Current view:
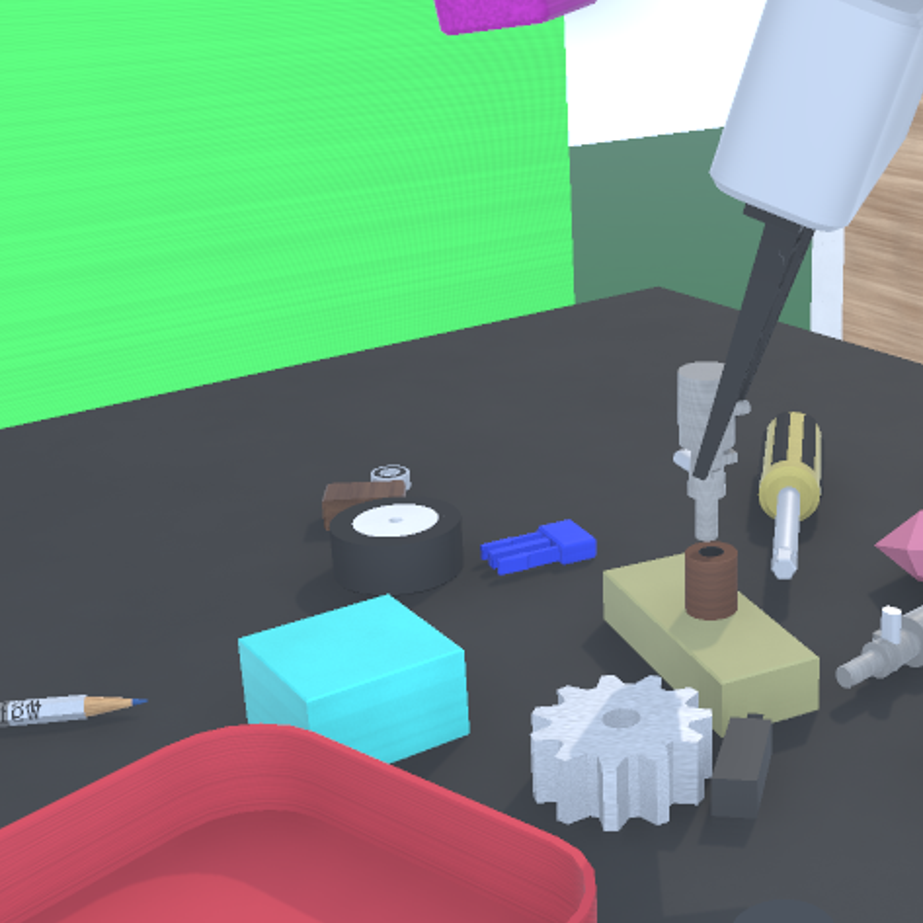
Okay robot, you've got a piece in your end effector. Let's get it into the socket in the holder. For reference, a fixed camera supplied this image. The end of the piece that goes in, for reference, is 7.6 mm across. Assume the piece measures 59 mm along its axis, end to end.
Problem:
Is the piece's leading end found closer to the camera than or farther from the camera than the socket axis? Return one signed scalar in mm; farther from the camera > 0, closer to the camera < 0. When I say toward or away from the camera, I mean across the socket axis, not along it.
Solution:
2.3

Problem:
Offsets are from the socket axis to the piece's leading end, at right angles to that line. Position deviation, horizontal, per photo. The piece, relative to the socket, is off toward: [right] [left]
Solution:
Left
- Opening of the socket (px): (711, 551)
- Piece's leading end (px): (706, 536)
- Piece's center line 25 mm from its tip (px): (706, 468)
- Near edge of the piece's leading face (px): (706, 541)
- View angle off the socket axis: 66 deg
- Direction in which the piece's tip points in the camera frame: [-0.04, 0.93, 0.36]
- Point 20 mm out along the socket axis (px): (710, 496)
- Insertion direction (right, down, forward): [-0.03, 0.94, 0.34]

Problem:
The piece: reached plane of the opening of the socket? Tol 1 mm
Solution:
No
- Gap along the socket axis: 4.5 mm
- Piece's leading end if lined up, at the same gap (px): (711, 539)
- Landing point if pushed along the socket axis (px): (706, 548)
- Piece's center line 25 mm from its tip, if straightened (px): (706, 467)
